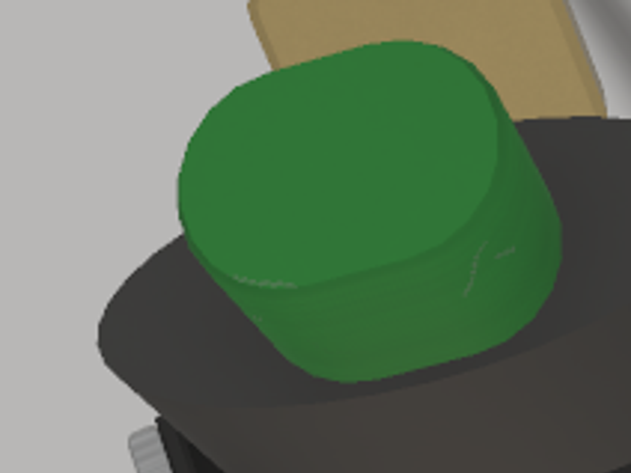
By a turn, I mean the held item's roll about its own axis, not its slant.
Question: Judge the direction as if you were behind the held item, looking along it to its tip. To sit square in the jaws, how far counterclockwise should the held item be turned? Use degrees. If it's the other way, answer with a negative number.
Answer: -8
